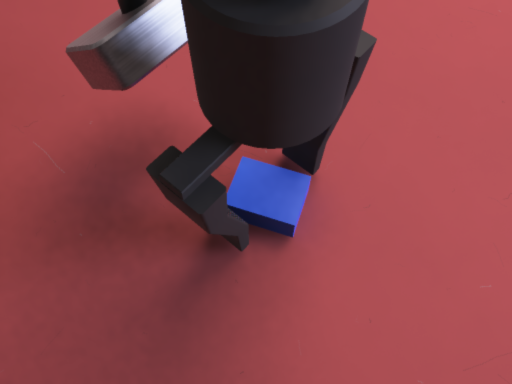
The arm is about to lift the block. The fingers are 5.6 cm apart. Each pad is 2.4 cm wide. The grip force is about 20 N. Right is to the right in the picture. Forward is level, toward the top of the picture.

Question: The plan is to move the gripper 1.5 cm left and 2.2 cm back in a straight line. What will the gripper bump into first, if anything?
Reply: The block
